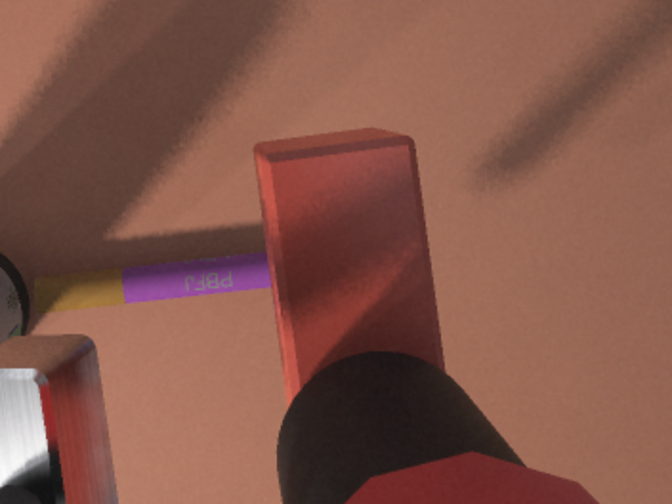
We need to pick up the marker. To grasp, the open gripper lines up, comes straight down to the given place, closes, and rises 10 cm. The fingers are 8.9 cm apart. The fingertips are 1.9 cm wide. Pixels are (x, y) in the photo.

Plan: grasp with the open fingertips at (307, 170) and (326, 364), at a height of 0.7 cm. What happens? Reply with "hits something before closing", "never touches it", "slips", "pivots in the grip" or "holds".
holds
